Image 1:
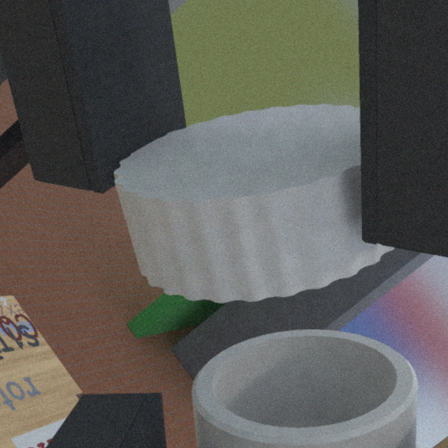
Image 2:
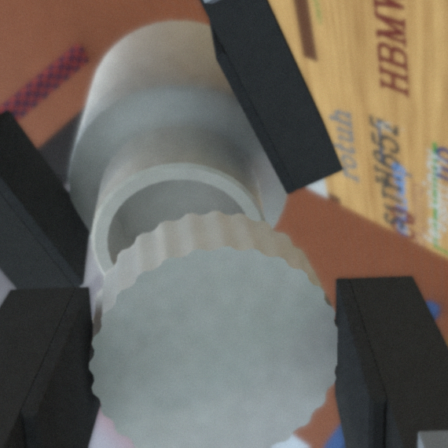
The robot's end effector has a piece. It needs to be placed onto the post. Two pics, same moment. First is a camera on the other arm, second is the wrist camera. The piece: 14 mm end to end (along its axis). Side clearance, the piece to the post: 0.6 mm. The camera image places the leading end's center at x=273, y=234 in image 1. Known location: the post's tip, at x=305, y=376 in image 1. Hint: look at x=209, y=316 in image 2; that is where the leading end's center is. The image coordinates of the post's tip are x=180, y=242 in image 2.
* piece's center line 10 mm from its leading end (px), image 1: x=261, y=172
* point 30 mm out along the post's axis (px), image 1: x=298, y=193
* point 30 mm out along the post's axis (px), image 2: x=180, y=340
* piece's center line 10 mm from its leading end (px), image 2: x=216, y=347
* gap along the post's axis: 22.6 mm
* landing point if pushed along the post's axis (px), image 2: x=206, y=246
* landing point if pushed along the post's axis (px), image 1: x=280, y=366
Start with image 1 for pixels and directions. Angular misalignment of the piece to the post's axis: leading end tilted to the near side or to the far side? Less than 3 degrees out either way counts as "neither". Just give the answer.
far side
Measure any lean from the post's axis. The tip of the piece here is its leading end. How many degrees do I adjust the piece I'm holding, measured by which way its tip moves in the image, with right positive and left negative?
-7°
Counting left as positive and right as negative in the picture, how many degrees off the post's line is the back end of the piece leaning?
7°
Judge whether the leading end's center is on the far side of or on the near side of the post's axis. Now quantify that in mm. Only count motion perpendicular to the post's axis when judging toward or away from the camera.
far side, 3.6 mm
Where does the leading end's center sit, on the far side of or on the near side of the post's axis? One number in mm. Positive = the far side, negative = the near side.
3.6
